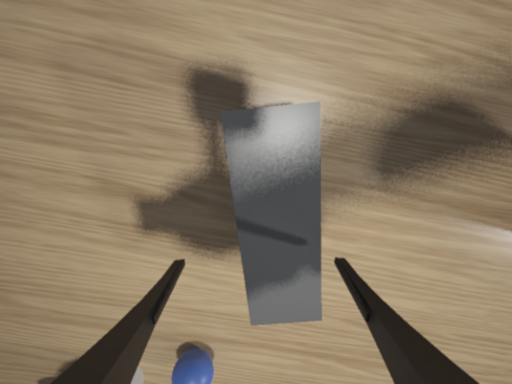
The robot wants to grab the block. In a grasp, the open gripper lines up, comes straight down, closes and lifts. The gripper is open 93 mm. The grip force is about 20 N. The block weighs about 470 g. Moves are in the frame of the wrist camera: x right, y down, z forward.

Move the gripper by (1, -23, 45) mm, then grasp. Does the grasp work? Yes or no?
Yes

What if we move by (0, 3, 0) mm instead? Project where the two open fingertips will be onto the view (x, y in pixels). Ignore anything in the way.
(185, 266) and (334, 264)

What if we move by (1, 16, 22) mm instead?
(196, 274) and (324, 272)

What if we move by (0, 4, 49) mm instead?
(203, 248) and (313, 246)

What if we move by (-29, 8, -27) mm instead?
(110, 295) and (295, 293)
